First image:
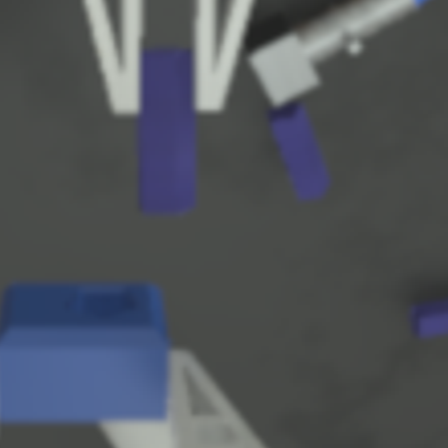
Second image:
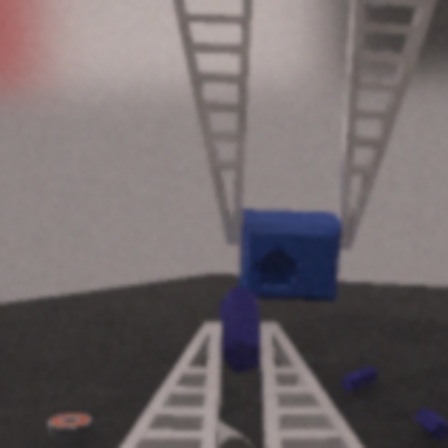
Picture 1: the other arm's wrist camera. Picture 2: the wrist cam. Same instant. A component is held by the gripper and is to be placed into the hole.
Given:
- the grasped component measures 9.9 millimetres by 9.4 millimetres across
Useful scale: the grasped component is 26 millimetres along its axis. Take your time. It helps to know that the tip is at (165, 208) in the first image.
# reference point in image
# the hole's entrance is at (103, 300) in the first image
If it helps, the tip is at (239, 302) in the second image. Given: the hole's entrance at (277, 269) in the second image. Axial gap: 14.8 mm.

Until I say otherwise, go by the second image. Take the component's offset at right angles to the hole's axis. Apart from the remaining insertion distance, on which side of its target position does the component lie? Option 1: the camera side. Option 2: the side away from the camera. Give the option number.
2
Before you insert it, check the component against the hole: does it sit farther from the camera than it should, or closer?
Farther
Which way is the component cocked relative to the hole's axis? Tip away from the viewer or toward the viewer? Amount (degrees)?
6.5° toward
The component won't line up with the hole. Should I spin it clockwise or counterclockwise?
Spin it 20.1° clockwise.
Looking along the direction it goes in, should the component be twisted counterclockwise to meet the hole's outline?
No.
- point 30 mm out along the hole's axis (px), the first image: (103, 127)
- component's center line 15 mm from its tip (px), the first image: (163, 119)
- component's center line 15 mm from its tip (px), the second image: (241, 331)
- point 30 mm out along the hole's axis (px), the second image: (283, 311)
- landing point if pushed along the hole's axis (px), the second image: (239, 282)
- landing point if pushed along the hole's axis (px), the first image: (163, 290)
